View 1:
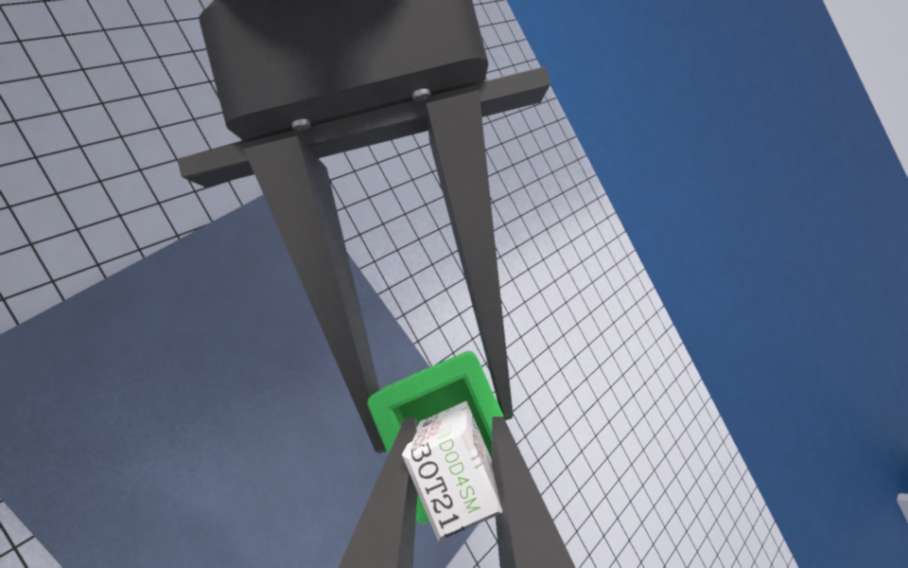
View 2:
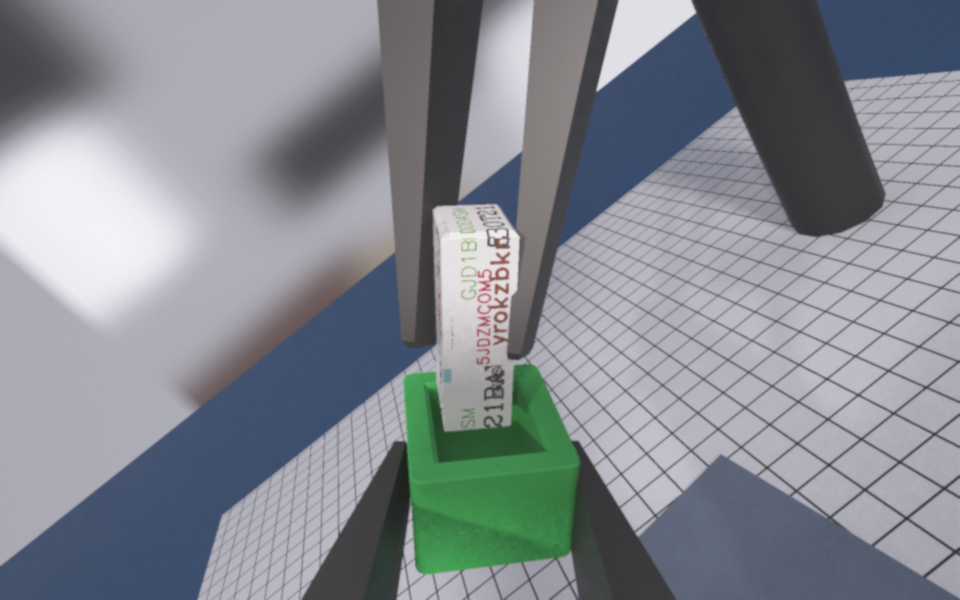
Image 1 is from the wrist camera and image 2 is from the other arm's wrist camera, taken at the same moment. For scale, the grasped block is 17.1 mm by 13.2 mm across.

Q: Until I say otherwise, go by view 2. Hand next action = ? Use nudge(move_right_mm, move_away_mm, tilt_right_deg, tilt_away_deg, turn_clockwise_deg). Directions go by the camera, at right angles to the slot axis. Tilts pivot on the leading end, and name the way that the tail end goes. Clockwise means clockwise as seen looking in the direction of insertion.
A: nudge(2.3, -1.5, -1, 0, 0)
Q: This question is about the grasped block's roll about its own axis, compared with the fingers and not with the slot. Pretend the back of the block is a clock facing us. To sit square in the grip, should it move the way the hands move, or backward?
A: It should move the way the hands move, 23°.
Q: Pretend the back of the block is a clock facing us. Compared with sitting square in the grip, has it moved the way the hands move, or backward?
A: It has moved backward, 23°.
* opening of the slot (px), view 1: [446, 437]
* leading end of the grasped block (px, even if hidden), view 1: [456, 441]
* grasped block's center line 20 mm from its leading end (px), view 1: [454, 458]
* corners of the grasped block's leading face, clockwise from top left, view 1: [425, 422], [464, 405], [488, 460], [448, 477]
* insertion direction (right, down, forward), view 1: [0.02, 0.10, 1.00]
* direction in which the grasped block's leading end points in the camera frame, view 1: [0.03, 0.09, 0.99]
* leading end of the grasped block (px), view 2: [471, 406]
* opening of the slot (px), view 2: [482, 413]
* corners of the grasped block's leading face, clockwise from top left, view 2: [441, 387], [491, 383], [504, 426], [448, 431]
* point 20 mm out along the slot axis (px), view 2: [483, 330]
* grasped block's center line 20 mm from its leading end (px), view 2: [472, 322]
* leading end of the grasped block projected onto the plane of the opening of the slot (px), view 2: [471, 409]
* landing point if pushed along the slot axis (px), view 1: [456, 440]
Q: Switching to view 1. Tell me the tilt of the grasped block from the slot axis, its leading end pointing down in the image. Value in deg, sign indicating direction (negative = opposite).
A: 0
